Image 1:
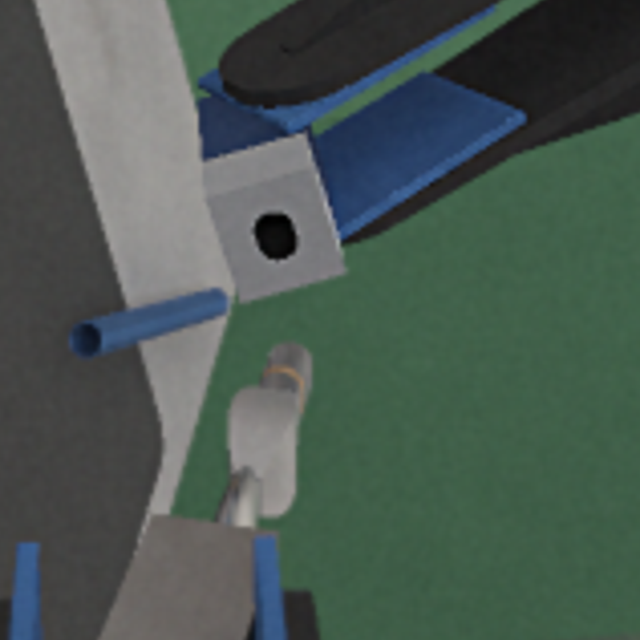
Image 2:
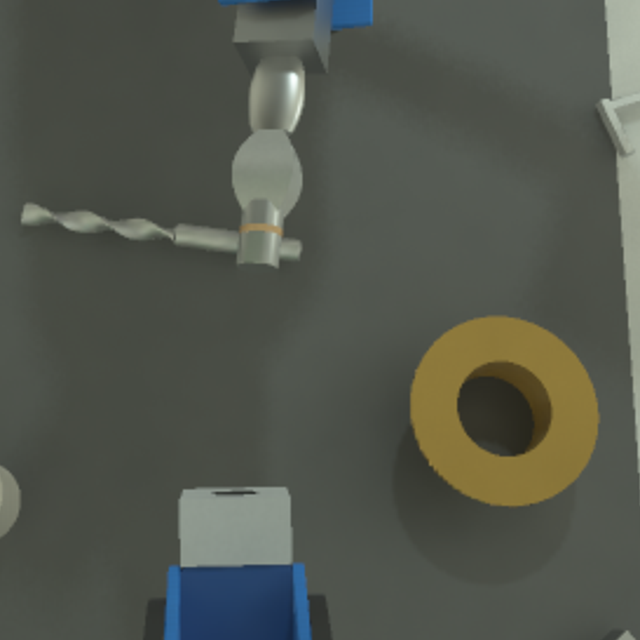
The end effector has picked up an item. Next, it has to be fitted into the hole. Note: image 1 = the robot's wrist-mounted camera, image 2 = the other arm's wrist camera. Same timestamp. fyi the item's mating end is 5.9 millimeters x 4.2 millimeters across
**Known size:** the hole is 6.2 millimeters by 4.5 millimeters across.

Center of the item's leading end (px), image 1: [291, 368]
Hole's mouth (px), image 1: [275, 236]
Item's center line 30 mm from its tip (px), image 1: [222, 565]
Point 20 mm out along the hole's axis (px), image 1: [291, 341]
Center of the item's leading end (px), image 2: [256, 267]
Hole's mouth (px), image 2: [234, 492]
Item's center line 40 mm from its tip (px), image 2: [285, 17]
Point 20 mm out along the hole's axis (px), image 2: [232, 338]
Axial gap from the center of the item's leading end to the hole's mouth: 29.4 mm
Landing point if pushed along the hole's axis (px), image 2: [261, 492]
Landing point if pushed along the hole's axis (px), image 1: [268, 208]
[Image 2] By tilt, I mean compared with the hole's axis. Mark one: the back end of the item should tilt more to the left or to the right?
left
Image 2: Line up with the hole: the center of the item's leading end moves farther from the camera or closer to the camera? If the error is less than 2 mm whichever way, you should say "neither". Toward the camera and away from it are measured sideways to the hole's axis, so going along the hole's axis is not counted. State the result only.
neither
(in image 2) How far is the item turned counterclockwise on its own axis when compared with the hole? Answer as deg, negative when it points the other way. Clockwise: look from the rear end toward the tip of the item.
-17
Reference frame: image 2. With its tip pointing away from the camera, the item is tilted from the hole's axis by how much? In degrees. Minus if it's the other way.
-14
